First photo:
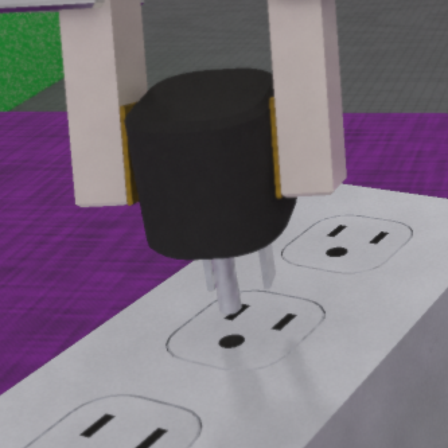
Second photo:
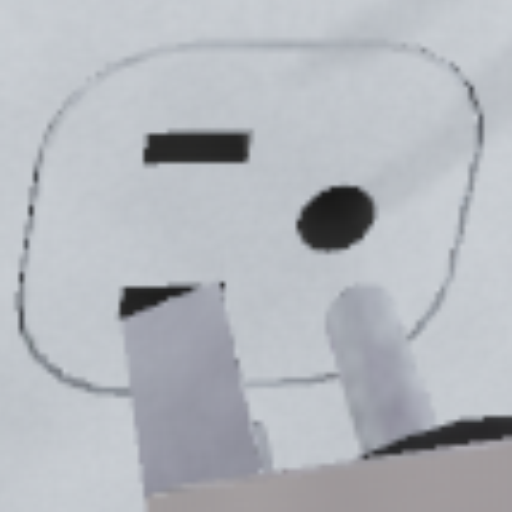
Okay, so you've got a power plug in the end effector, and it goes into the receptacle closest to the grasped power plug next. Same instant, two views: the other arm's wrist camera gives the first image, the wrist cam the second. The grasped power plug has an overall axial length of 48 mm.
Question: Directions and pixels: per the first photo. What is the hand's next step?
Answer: Tilt the power plug's back end 2 degrees to the right, pivoting on its tip. Roll it 22 degrees clockwise, as seen from its back end. Move the power plug 1.4 mm to the right and 1.2 mm toward the viewer. Then guide it straight in.
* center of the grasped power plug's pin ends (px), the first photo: (237,295)
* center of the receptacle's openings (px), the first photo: (247,327)
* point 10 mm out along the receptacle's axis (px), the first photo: (242,287)
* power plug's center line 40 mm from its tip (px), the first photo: (210,128)
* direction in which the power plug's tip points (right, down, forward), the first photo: [0.06, 0.94, 0.34]
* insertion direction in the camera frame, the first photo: [0.04, 0.95, 0.30]
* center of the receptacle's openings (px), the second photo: (256,222)
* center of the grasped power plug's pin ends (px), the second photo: (271,342)
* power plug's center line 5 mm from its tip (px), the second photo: (290,416)
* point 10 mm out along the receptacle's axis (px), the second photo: (283,351)
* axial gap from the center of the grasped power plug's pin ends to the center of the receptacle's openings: 7.8 mm
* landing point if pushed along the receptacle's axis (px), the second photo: (252,243)
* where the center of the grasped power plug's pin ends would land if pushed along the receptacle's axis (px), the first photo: (240,326)

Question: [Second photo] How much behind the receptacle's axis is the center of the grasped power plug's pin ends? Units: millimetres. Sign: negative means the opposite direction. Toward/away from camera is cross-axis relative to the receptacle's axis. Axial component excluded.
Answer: +1.7

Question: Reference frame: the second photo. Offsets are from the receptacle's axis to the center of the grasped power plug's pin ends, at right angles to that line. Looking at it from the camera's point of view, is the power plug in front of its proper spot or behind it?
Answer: behind

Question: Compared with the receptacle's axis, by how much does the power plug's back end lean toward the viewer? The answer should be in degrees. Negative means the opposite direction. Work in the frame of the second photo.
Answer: -1
